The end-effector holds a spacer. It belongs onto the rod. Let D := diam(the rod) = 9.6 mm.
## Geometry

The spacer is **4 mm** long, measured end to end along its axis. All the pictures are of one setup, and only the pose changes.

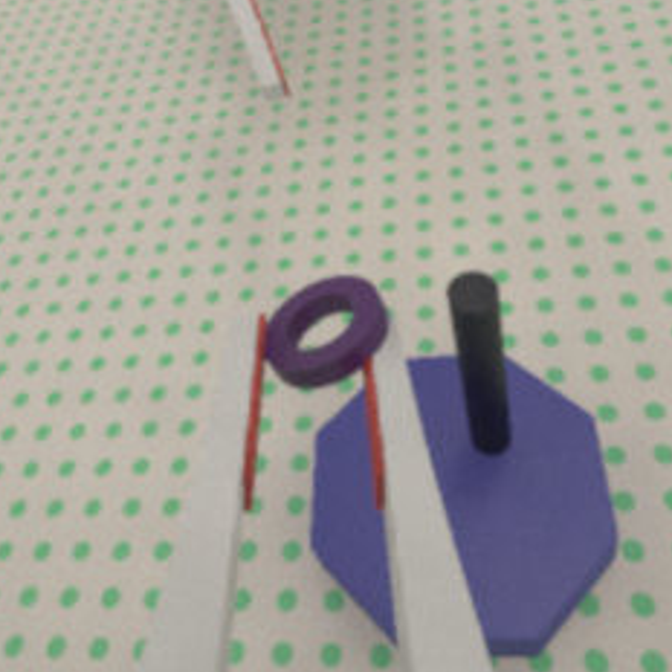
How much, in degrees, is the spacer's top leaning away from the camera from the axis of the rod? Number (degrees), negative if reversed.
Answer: 15
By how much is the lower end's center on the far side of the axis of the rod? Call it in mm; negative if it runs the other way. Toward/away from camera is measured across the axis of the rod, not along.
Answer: -20.5
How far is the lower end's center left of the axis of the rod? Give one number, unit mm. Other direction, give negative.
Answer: 24.1
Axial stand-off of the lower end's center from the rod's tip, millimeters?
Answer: 24.0 mm

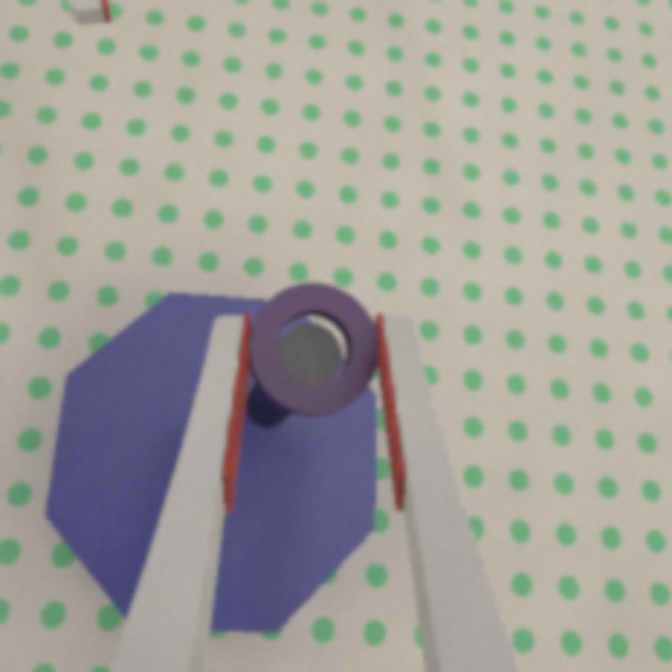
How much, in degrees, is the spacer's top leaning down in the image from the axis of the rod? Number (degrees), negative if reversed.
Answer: 0
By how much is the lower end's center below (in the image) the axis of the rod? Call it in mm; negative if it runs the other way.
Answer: -0.3
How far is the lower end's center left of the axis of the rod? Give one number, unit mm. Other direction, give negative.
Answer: -0.1
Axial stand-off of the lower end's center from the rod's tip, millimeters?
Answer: Hard to tell when looking along the axis: probably 0 to 2 mm. A look from the side would settle it.

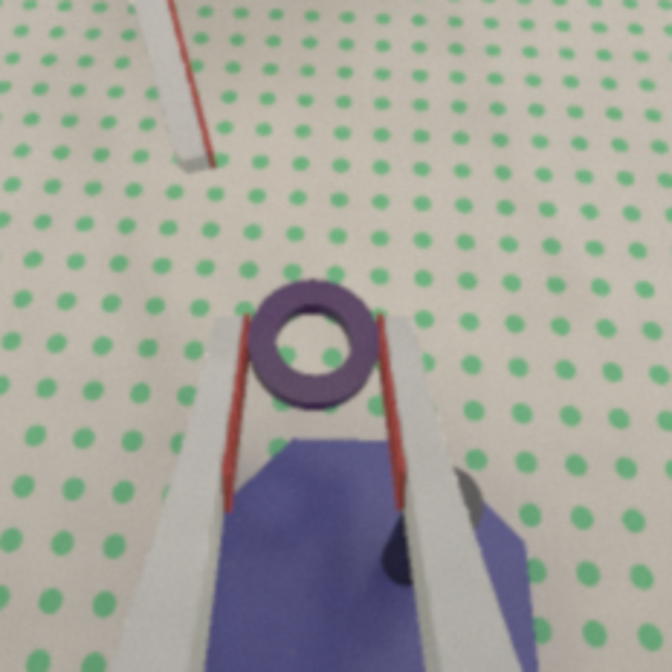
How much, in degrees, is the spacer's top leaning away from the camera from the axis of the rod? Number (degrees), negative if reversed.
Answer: 1
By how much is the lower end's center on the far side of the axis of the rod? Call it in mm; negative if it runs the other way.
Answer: 15.7
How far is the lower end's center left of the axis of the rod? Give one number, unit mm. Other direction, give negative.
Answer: 23.2
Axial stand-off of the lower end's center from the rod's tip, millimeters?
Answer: Hard to tell when looking along the axis: probably 0 to 3 mm. A look from the side would settle it.
